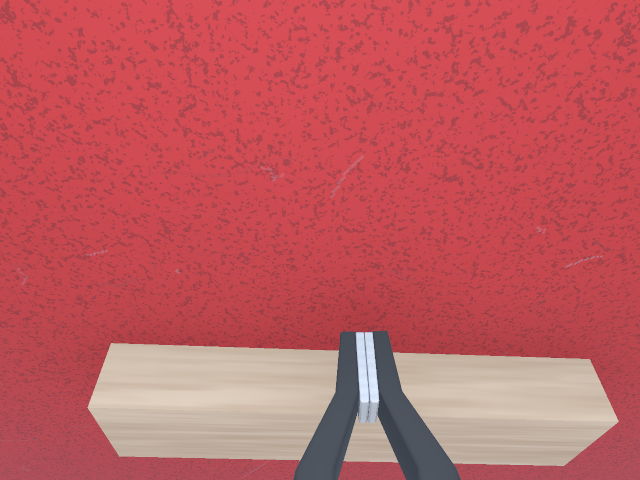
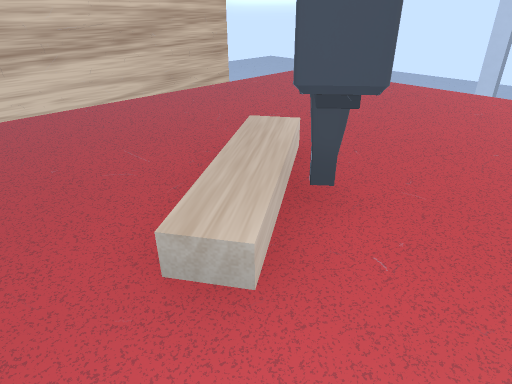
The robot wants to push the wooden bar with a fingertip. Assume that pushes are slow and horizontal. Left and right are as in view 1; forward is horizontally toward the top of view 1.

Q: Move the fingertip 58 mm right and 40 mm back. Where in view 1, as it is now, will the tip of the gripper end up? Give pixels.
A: [512, 401]

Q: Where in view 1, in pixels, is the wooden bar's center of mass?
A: [351, 408]

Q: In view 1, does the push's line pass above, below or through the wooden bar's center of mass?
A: Above it

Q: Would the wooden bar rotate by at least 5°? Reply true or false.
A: true
